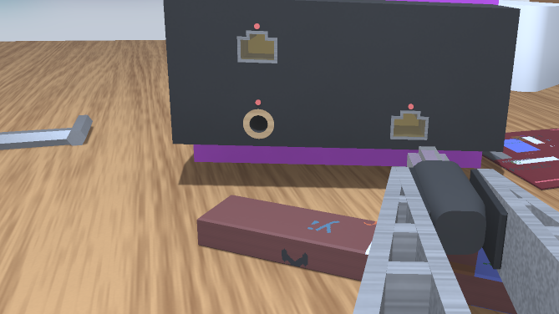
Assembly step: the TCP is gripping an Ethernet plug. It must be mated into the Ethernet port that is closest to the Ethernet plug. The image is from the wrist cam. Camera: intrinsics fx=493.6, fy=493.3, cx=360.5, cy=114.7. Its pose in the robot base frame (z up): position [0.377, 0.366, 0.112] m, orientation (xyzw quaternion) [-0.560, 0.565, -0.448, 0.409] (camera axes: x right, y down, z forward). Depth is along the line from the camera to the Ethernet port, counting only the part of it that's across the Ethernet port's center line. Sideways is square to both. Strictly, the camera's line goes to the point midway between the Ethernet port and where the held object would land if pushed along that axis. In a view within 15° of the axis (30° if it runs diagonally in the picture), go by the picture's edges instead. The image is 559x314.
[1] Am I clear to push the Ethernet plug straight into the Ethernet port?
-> Yes. It's lined up and straight, so guide it straight in.
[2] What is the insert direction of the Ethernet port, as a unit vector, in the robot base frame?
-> [1.00, 0.00, 0.00]
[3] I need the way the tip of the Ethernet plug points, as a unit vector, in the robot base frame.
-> [1.00, 0.02, 0.01]
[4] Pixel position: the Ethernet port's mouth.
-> (409, 128)
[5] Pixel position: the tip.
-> (425, 162)
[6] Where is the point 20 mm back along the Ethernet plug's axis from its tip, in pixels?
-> (438, 190)
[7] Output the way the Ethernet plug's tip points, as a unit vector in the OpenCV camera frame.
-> [-0.06, -0.28, 0.96]
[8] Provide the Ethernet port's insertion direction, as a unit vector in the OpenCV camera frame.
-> [-0.04, -0.27, 0.96]
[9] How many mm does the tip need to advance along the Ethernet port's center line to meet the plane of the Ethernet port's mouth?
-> 37.0 mm
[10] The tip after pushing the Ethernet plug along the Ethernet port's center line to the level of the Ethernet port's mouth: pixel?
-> (409, 128)
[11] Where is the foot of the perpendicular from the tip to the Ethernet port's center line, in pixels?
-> (425, 162)
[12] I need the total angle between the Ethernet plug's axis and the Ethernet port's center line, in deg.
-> 1
